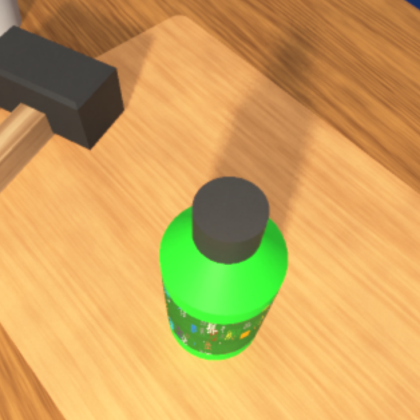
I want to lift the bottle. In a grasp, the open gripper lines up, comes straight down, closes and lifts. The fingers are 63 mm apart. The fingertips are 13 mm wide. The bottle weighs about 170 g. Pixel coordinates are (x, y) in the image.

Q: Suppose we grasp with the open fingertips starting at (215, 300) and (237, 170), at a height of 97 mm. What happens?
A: It's held firmly, and lifts cleanly.
